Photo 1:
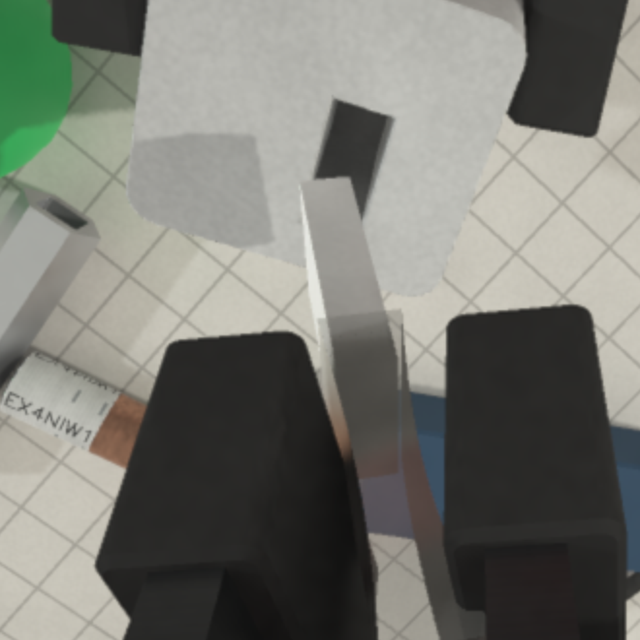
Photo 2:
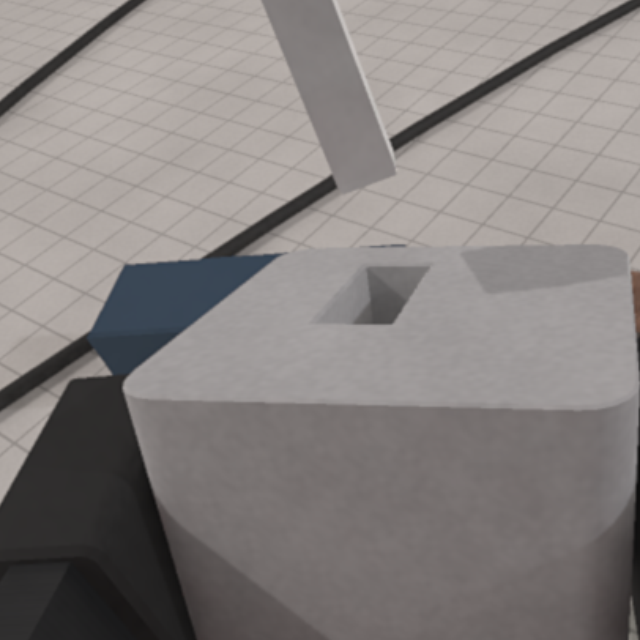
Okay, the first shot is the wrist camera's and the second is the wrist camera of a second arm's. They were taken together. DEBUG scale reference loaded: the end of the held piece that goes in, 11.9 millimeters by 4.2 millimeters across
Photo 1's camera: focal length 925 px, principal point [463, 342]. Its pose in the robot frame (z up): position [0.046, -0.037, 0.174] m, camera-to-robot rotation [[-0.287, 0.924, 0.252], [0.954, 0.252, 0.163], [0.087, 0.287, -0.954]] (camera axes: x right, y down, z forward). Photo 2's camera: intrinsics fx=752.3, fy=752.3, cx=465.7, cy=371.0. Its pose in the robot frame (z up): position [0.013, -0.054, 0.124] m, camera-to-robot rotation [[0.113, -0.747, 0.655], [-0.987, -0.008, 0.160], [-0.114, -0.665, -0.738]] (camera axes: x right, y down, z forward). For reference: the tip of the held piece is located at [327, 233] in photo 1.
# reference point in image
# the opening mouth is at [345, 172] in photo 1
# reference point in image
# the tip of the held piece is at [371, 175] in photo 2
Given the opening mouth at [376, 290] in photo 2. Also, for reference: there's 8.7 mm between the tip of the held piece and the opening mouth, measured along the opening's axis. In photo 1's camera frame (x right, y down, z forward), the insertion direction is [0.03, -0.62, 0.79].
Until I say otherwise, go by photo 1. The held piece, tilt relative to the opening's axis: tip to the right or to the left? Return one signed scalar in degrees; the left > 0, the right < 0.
16
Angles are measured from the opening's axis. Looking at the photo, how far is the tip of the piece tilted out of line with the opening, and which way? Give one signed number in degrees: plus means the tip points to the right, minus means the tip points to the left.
-16°
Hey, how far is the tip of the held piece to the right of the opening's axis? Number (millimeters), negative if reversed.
-0.2
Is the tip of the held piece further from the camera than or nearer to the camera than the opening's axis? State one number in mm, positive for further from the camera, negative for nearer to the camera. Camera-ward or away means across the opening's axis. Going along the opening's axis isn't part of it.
1.6
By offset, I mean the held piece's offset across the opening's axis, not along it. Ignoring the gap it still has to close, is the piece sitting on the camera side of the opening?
No
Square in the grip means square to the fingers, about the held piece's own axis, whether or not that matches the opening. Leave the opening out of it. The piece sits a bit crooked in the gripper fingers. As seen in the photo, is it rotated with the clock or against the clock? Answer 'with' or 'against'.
with
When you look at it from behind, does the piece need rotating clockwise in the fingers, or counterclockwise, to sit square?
counterclockwise
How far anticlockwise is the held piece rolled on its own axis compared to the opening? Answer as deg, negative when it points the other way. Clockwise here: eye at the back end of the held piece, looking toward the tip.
16
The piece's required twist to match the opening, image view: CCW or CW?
CW
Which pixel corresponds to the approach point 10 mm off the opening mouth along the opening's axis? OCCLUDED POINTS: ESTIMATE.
[331, 227]
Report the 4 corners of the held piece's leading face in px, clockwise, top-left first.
[300, 181], [347, 177], [352, 280], [309, 285]
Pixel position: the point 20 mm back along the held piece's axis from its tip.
[362, 392]
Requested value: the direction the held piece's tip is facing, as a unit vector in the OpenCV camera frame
[-0.23, -0.66, 0.71]
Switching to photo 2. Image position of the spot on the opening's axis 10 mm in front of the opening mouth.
[361, 161]
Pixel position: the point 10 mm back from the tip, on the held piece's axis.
[318, 39]
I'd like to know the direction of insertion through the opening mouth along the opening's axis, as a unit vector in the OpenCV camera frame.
[0.06, 0.90, 0.44]
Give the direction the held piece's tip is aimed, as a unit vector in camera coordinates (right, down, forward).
[0.33, 0.87, 0.37]
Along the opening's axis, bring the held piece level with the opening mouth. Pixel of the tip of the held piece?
[383, 283]
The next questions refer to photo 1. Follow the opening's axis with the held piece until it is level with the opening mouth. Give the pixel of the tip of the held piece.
[340, 186]
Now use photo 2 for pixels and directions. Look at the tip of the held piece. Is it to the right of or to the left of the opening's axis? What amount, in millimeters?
0.6 mm right
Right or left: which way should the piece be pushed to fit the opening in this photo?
It should be pushed to the left.
